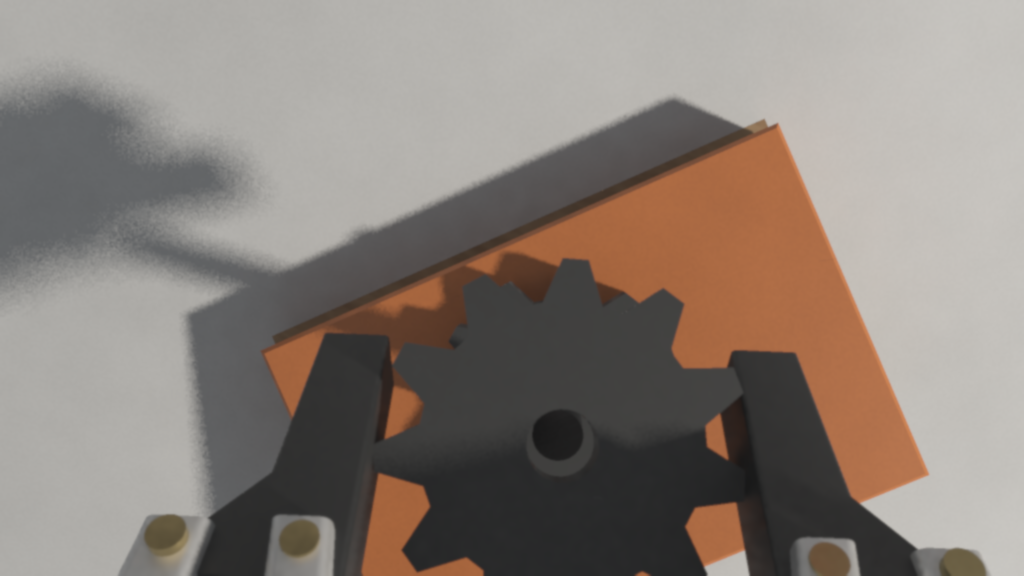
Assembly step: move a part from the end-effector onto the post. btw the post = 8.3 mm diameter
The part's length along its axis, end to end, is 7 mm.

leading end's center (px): (559, 441)
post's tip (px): (557, 435)
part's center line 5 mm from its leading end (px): (561, 444)
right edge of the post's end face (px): (583, 435)
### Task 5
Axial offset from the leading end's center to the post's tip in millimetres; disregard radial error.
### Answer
Hard to tell when looking along the axis: roughly 8 to 23 mm. A side view would settle it.
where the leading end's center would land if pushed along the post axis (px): (559, 416)
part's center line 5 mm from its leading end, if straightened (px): (559, 450)
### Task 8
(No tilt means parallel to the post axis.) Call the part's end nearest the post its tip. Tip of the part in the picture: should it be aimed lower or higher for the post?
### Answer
higher
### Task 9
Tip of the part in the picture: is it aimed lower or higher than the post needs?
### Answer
lower
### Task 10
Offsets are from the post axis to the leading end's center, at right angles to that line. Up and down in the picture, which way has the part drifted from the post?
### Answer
Up
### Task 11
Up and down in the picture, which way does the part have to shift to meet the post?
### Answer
Down
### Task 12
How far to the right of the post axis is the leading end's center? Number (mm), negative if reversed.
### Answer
+0.3
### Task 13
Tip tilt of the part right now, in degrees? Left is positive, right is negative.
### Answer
+3°
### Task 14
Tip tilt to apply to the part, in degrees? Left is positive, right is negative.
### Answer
-3°
